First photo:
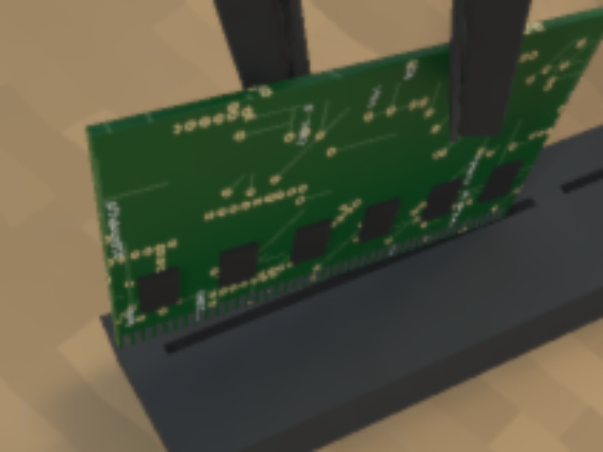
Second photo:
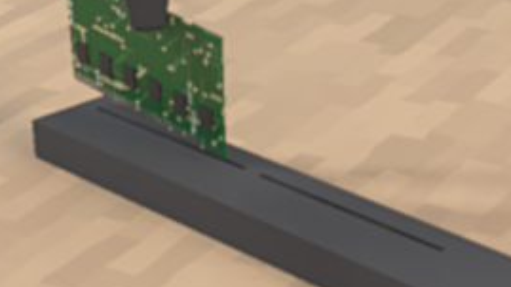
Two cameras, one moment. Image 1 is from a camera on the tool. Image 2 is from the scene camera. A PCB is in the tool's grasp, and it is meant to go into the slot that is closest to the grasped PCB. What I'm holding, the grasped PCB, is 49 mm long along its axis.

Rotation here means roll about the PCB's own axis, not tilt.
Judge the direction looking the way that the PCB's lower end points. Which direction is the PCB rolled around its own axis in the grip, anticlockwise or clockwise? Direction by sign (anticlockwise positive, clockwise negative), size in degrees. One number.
30
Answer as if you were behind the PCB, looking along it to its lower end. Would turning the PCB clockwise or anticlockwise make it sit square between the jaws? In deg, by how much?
clockwise, 30°
